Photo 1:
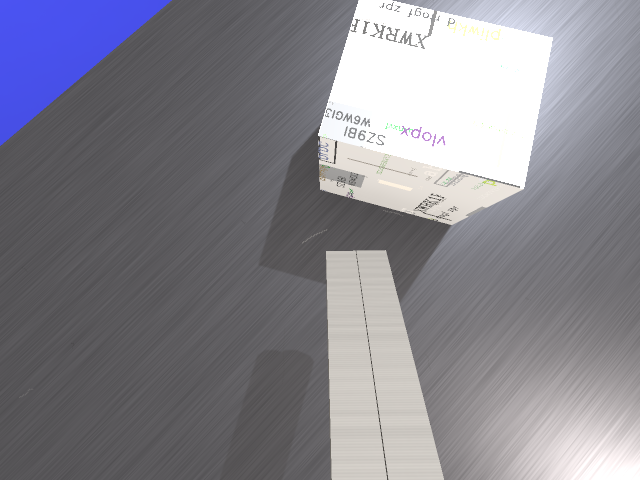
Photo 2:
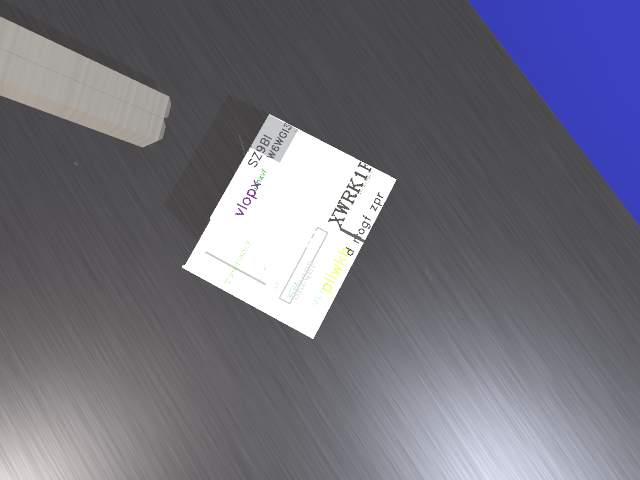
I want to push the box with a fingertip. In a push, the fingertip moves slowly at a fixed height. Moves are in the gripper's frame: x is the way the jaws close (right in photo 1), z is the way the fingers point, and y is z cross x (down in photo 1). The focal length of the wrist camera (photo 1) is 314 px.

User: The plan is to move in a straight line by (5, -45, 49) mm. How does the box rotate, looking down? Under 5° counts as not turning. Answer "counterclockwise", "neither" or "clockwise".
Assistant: clockwise

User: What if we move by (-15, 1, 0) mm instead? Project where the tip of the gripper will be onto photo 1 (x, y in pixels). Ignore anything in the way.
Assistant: (308, 271)

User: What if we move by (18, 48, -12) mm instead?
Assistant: (395, 376)

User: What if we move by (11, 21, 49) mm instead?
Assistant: (365, 231)

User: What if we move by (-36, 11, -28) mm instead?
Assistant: (235, 367)

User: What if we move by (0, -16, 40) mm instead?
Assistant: (347, 172)

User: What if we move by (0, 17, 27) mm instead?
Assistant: (346, 253)
